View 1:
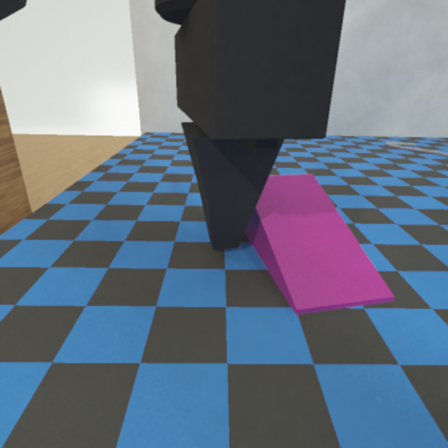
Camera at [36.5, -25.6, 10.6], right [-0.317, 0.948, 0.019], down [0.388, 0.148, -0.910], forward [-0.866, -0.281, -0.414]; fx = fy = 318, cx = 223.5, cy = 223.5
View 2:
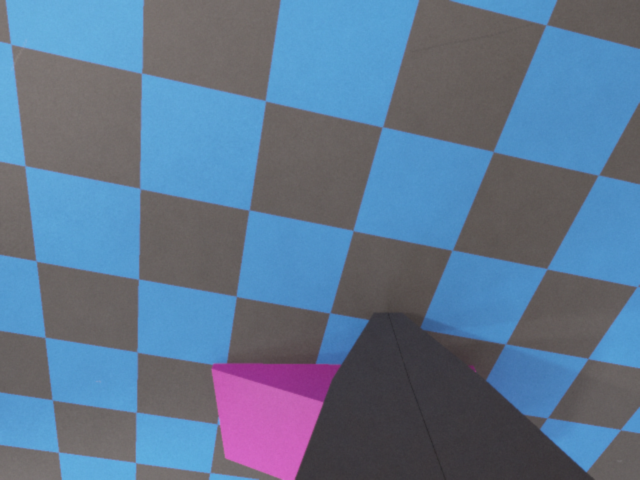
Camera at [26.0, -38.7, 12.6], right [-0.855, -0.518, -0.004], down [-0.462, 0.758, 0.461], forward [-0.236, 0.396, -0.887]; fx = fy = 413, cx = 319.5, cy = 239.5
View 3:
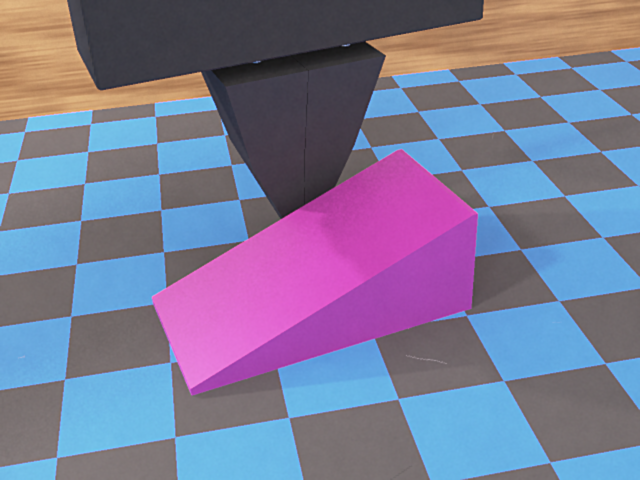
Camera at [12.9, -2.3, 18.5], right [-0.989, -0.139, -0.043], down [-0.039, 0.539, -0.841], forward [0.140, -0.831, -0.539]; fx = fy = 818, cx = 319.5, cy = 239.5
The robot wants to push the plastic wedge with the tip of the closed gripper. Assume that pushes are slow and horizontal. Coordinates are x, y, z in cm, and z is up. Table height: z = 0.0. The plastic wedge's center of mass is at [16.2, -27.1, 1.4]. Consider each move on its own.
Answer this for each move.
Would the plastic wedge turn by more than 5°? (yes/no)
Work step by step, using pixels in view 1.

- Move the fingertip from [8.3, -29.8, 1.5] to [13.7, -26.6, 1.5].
Center of mass: [294, 228]
Path: [275, 189] to [305, 214]
Looking along the push, its line passes 1.7 cm left of the center of mass.
Pushing on the left turns it clockwise.
Answer: yes

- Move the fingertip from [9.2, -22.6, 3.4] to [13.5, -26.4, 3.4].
Center of mass: [294, 228]
Path: [364, 180] to [311, 190]
Looking along the push, its line passes 1.3 cm right of the center of mass.
Pushing on the right turns it counterclockwise.
Answer: yes

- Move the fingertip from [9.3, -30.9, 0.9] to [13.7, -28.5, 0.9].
Center of mass: [294, 228]
Path: [260, 196] to [279, 218]
The line of the push goes through the center of mass.
That leaves almost no lever to turn it.
Answer: no

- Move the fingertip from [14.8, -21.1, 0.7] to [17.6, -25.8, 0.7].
Center of mass: [294, 228]
Path: [384, 242] to [310, 249]
Looking along the push, its line passes 1.9 cm left of the center of mass.
Pushing on the left turns it clockwise.
Answer: yes

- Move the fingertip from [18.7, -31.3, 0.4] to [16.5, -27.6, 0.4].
Center of mass: [294, 228]
Path: [224, 247] to [285, 241]
The line of the push goes through the center of mass.
That leaves almost no lever to turn it.
Answer: no

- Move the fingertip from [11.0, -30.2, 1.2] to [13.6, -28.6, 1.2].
Center of mass: [294, 228]
Path: [264, 200] to [278, 213]
The line of the push goes through the center of mass.
That leaves almost no lever to turn it.
Answer: no

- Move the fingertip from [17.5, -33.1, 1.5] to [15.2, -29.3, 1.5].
Center of mass: [294, 228]
Path: [206, 220] to [266, 216]
Looking along the push, its line passes 2.0 cm left of the center of mass.
Pushing on the left turns it clockwise.
Answer: yes

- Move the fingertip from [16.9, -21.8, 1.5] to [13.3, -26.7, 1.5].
Center of mass: [294, 228]
Path: [379, 244] to [303, 212]
Looking along the push, its line passes 2.5 cm right of the center of mass.
Pushing on the right turns it counterclockwise.
Answer: yes
